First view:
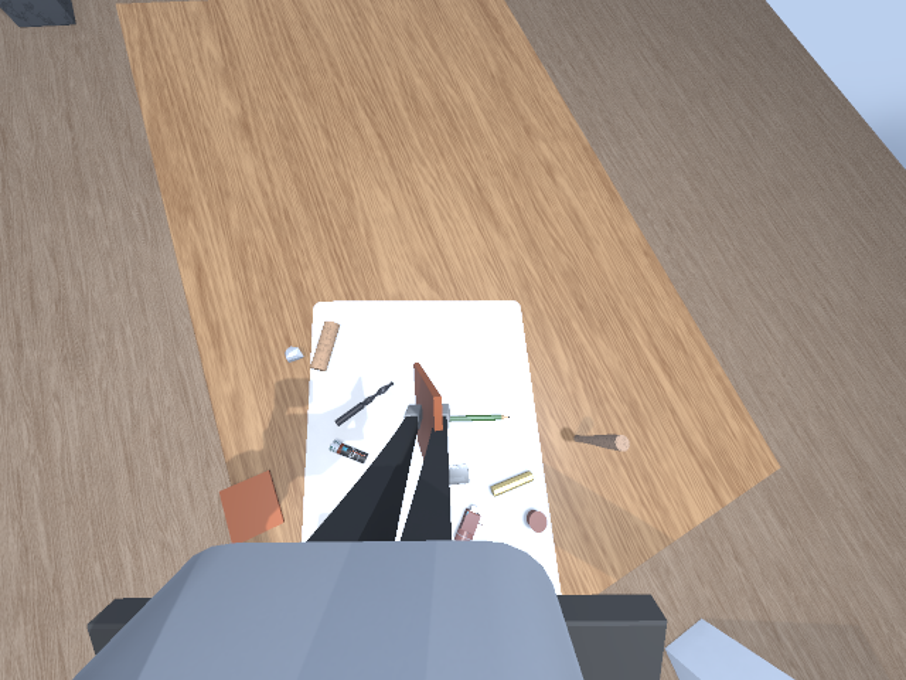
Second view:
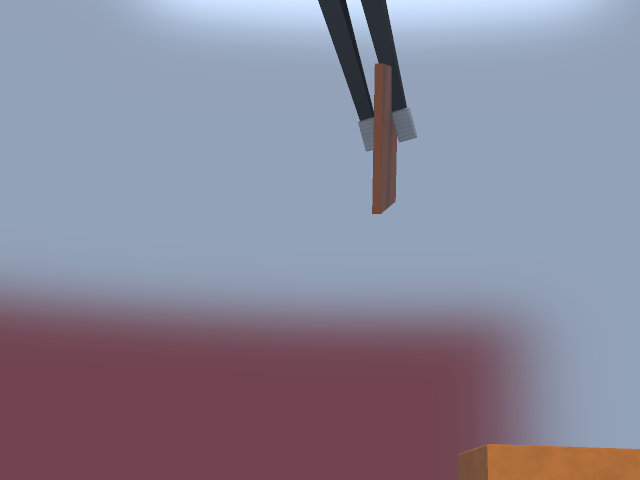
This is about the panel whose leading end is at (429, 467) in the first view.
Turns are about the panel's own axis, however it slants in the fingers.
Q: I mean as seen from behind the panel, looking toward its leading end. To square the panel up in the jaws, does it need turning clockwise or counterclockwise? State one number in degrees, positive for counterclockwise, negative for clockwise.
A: -16

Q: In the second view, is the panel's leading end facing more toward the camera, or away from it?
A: Toward
